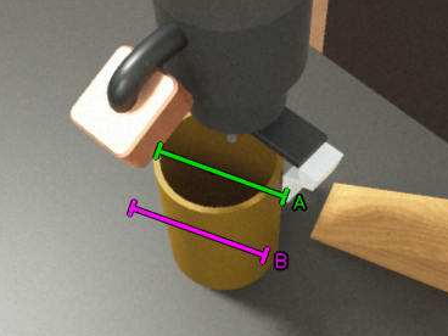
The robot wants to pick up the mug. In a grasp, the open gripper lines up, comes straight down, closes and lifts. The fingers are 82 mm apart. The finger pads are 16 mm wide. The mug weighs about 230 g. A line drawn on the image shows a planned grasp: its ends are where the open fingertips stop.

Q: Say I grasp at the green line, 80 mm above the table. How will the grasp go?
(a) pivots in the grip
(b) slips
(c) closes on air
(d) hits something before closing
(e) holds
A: e
